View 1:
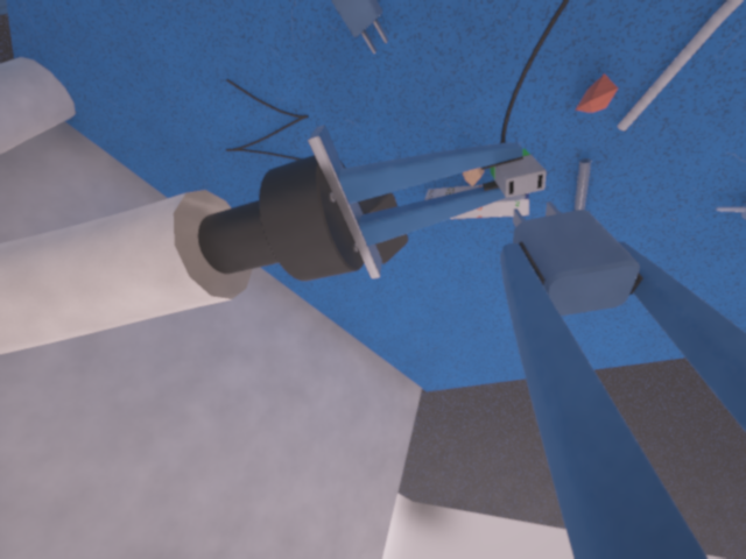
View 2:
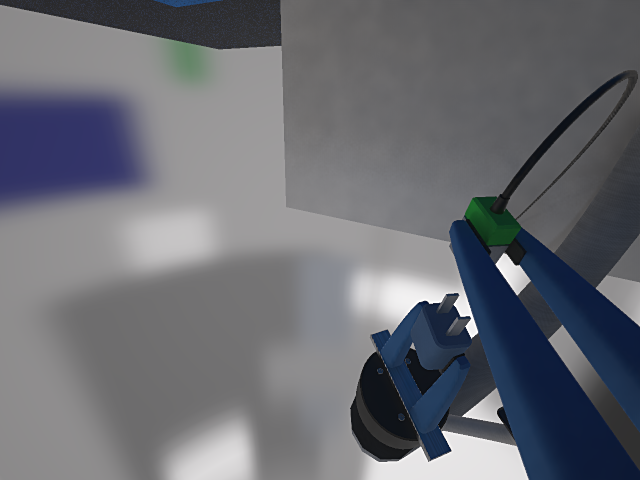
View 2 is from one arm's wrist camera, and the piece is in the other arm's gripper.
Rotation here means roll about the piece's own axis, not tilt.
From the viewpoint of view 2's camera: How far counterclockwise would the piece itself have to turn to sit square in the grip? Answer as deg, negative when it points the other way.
+12.7

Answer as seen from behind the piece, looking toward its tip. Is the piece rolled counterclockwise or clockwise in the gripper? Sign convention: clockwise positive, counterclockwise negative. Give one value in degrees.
-12.7

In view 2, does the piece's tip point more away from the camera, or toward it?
Toward

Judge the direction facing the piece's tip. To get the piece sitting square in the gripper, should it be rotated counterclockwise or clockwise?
Counterclockwise
